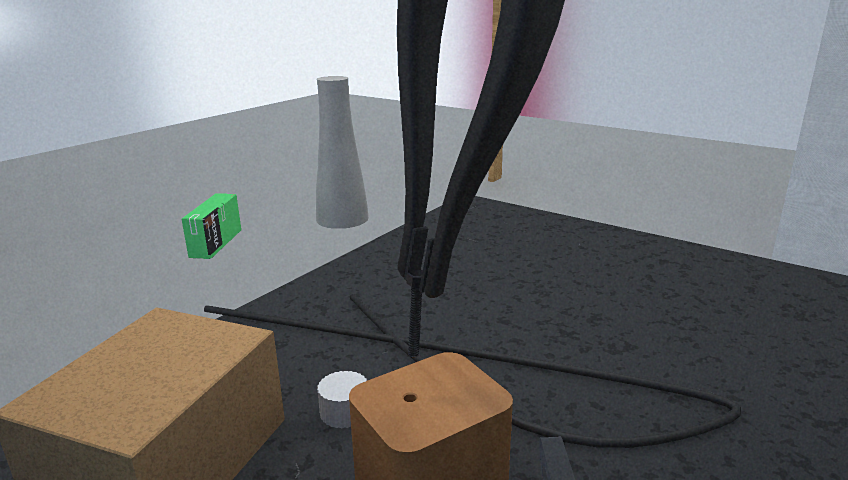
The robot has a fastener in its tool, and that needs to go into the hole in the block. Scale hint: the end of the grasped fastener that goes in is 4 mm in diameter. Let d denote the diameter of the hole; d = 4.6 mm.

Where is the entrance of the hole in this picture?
(410, 397)
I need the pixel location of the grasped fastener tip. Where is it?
(413, 354)
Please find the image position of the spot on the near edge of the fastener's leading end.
(413, 357)
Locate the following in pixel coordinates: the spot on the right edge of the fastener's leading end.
(419, 355)
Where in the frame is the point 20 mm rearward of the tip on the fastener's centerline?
(416, 302)
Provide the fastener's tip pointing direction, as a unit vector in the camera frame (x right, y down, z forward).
[-0.05, 0.95, 0.32]
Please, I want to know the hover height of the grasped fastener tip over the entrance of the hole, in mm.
17.0
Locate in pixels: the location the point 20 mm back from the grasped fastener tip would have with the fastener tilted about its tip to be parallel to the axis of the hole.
(412, 304)
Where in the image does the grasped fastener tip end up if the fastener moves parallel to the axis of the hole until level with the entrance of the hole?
(414, 395)
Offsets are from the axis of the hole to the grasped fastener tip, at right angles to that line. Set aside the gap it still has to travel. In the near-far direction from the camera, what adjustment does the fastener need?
Move it nearer the camera.
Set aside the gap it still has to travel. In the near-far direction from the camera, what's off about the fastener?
It's too far from the camera.
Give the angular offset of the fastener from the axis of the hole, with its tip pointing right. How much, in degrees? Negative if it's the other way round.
-3.9
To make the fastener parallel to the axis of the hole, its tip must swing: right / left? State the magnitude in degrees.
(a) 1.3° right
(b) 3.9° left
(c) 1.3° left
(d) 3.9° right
d
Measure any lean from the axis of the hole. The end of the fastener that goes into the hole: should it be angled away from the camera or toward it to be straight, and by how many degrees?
Away from the camera, 4.7°
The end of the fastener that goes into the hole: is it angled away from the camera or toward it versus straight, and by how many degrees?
Toward the camera, 4.7°
